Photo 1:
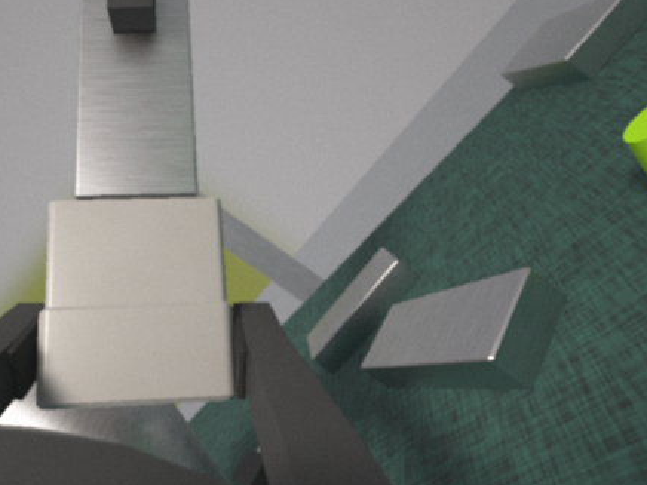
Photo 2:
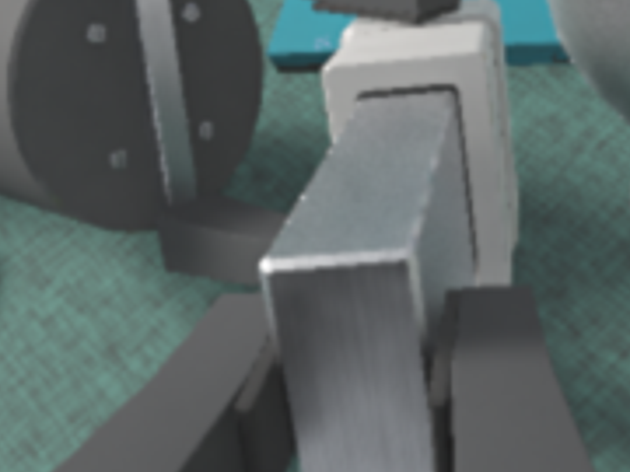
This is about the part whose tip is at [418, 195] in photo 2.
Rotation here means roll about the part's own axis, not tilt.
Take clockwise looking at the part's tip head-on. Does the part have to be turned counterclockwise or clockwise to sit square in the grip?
counterclockwise
